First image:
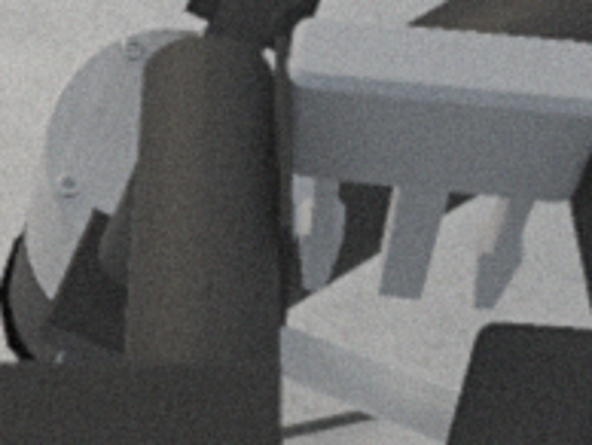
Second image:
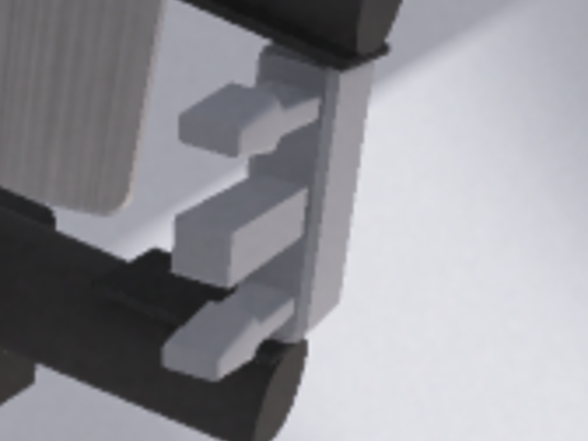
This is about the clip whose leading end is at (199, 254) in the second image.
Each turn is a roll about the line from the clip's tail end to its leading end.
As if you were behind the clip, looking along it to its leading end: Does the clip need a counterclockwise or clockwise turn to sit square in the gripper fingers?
Counterclockwise
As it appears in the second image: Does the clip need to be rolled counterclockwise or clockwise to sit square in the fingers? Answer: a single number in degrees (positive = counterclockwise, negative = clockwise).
-7
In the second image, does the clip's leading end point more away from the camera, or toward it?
Toward
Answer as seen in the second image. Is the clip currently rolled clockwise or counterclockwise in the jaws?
Counterclockwise
